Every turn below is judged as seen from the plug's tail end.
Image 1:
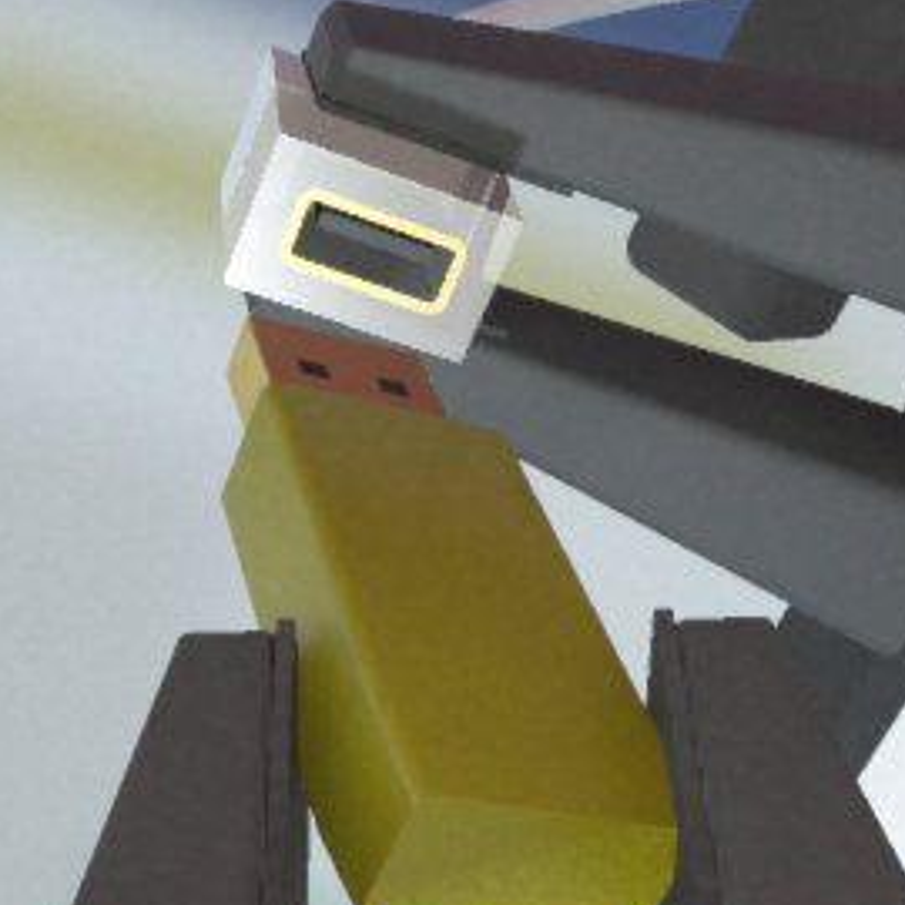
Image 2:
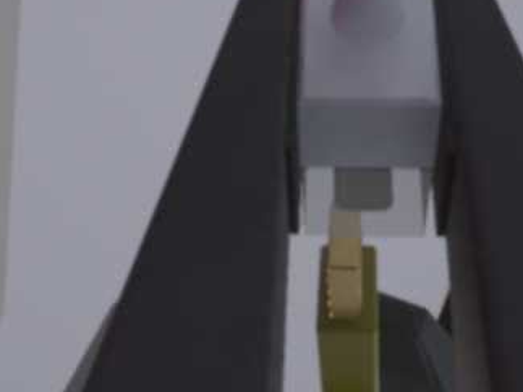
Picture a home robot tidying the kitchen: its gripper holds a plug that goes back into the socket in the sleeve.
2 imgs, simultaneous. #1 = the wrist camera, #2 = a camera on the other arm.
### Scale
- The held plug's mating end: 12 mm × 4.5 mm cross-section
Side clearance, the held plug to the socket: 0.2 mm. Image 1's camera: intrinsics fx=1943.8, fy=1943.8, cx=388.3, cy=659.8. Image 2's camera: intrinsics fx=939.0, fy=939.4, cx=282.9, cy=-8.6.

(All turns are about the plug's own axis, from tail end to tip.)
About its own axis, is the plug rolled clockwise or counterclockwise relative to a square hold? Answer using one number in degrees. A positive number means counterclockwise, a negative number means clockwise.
-23
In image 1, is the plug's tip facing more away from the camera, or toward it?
Away
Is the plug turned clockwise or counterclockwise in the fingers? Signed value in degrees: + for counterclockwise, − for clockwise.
-23
